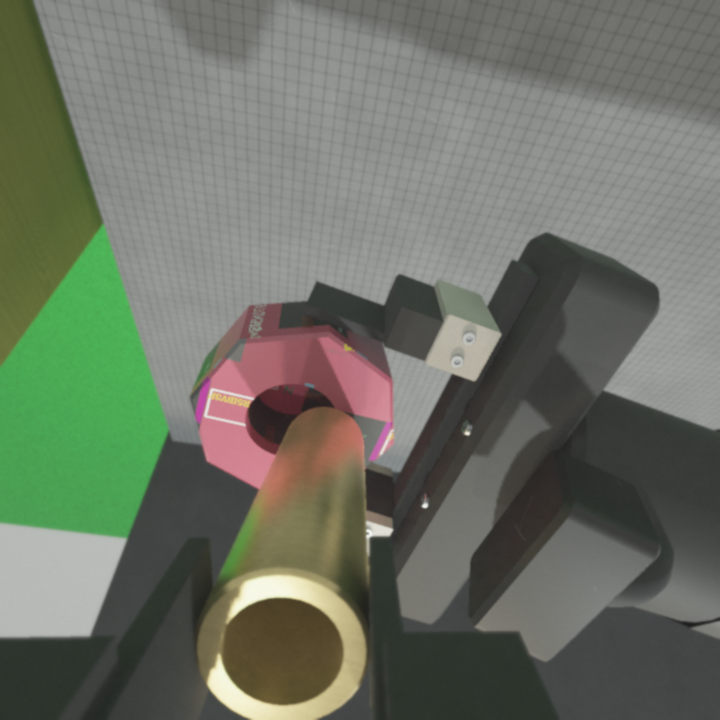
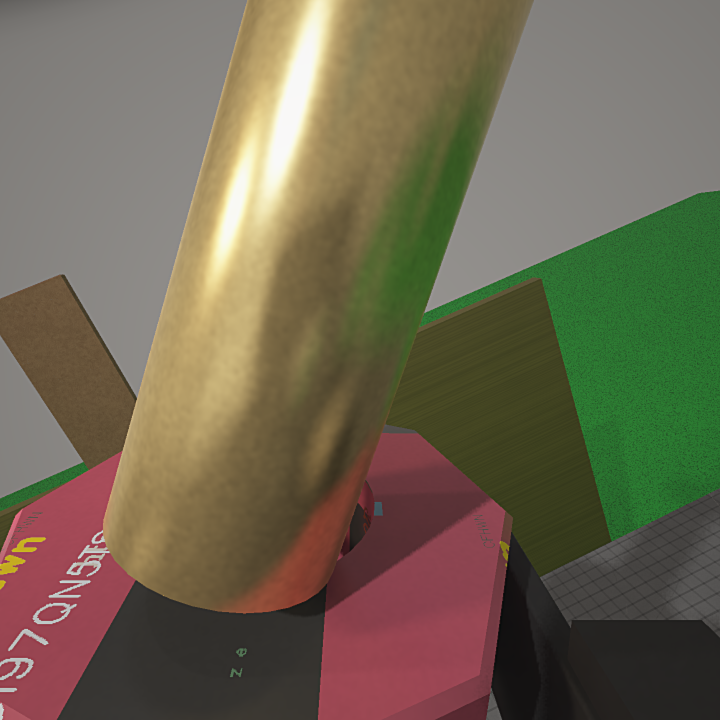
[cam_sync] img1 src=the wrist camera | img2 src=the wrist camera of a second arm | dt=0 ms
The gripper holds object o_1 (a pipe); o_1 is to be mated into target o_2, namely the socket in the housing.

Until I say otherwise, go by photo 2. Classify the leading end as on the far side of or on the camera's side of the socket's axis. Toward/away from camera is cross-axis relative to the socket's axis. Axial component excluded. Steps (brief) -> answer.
Photo 2: leading end at (227, 530), socket at (268, 502)
Photo 1: leading end at (324, 445), socket at (291, 422)
Let g be the gap along the axis, d the offset away from photo 2's camera, and s the offset to the right in photo 2
s ≈ -5.2 mm
In photo 2 it looks -2.5 mm out along the axis: 0.81 g + 0.59 d + 0.03 s = -2.5
In photo 1 it looks 10.6 mm across the axis (right is positive): -1.0 d - 0.03 s = 10.6
Solving: g = 4.7 mm, d = -10.4 mm
=> Camera's side
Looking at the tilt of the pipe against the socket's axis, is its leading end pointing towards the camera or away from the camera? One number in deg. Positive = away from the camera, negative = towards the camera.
-7
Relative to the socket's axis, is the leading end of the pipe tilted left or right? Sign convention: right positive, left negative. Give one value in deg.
-20
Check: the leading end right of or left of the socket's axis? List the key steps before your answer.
Leading end at (227, 530), socket at (268, 502)
Gap along the axis ≈ 4.7 mm
Pushed straight in, it lands at (231, 563)
Its miss has a component of 42.1 px left
Scale that way ≈ 8.13 px/mm
Offset = 42.1 / 8.13 = 5.2 mm
=> Left
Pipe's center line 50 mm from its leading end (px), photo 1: (307, 527)
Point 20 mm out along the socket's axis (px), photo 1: (289, 466)
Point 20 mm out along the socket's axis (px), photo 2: (261, 367)
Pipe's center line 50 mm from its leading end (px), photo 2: (370, 78)
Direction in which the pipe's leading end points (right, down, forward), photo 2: [-0.32, 0.94, 0.13]
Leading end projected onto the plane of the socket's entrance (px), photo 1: (323, 435)
